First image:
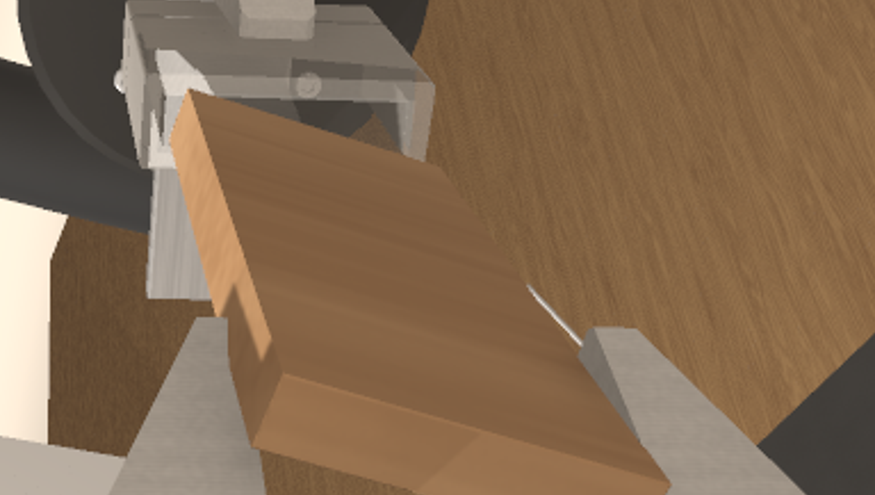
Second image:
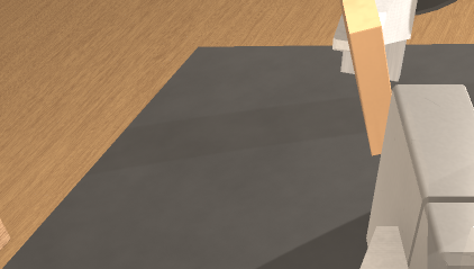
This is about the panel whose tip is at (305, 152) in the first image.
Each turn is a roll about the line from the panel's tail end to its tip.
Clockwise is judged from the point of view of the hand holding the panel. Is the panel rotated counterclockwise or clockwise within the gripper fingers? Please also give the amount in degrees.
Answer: clockwise, 16°

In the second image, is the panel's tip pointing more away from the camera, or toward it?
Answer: toward

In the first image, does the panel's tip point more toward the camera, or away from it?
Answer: away
